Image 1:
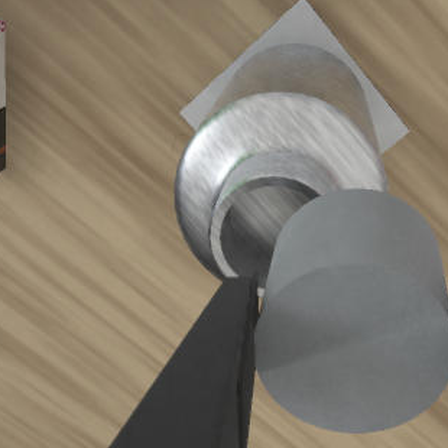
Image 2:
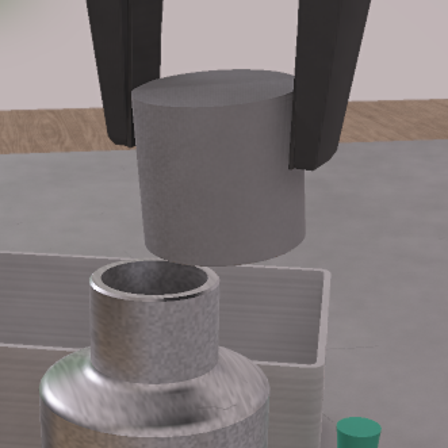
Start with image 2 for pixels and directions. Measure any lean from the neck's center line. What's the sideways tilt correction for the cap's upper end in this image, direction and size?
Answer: Right, 5°
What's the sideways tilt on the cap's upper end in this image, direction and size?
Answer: Left, 5°
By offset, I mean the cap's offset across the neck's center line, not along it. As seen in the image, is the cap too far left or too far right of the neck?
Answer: Too far right
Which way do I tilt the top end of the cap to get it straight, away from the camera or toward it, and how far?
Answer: Away from the camera, 3 degrees
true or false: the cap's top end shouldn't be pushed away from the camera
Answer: false
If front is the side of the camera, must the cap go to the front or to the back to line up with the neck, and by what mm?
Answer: To the back, 7.7 mm.
